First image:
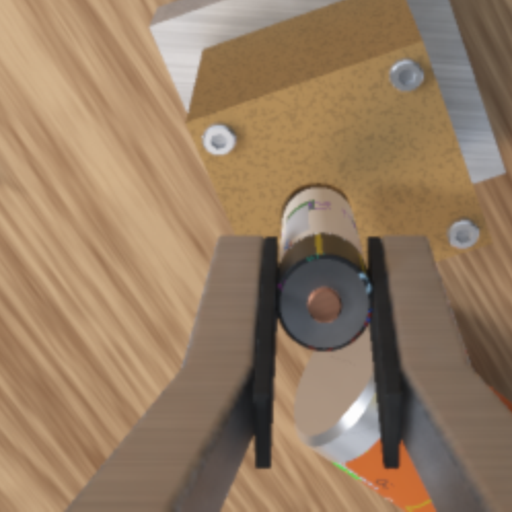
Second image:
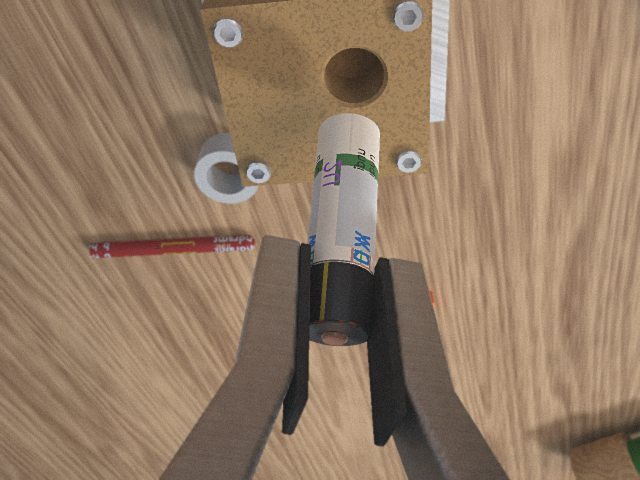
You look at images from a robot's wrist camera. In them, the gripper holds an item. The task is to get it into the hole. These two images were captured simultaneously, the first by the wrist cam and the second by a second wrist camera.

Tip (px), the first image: [318, 223]
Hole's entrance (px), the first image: [318, 215]
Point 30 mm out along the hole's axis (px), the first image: [324, 302]
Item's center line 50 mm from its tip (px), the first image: [324, 303]
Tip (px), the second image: [349, 132]
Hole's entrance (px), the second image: [354, 78]
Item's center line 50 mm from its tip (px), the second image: [334, 335]
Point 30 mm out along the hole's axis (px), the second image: [357, 147]
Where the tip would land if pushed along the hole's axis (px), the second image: [348, 102]
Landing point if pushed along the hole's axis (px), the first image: [316, 188]
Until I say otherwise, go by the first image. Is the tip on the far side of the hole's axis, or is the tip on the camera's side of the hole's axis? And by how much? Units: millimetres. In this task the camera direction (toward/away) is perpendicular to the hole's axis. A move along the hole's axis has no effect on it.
Camera's side, 6.7 mm
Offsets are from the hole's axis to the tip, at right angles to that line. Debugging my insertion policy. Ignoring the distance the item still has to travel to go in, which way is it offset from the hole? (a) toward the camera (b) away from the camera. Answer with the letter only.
a
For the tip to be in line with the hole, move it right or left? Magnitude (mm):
Right, 0.1 mm
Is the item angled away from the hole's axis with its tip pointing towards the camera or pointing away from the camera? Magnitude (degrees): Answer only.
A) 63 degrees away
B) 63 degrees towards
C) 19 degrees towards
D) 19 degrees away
D
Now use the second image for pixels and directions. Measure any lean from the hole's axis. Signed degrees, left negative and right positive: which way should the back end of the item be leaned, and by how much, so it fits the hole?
+5°
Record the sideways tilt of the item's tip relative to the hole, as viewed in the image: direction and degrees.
Right, 5°
